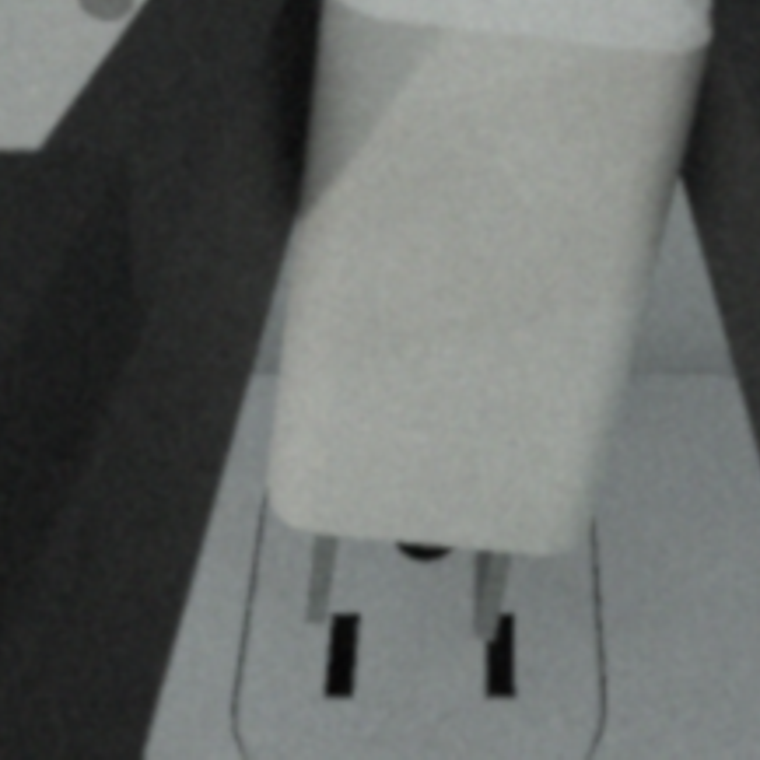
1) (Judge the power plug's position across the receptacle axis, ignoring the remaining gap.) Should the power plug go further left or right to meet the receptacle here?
right
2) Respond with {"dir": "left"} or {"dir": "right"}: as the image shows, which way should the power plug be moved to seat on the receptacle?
{"dir": "right"}
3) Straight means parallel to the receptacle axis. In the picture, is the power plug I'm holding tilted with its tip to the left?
Yes
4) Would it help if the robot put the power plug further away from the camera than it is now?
Yes
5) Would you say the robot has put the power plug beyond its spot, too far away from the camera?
No
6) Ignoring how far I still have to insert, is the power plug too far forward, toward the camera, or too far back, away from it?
It's too far forward.
